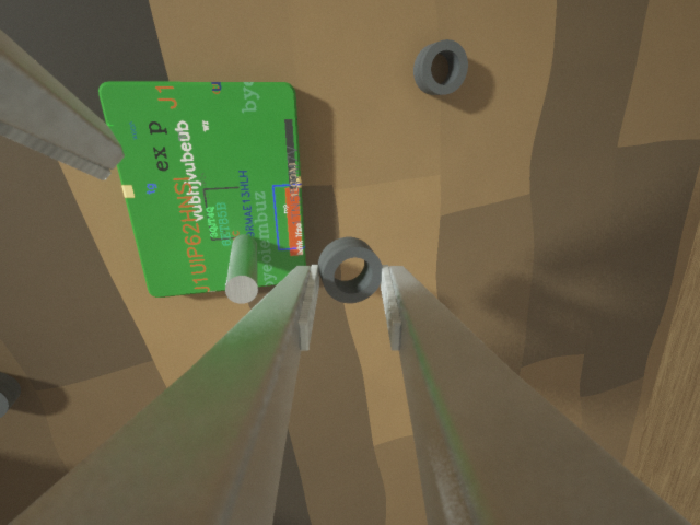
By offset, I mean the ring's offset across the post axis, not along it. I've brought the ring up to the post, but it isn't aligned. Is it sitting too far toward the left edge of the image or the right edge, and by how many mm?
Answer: The right edge, 34.2 mm
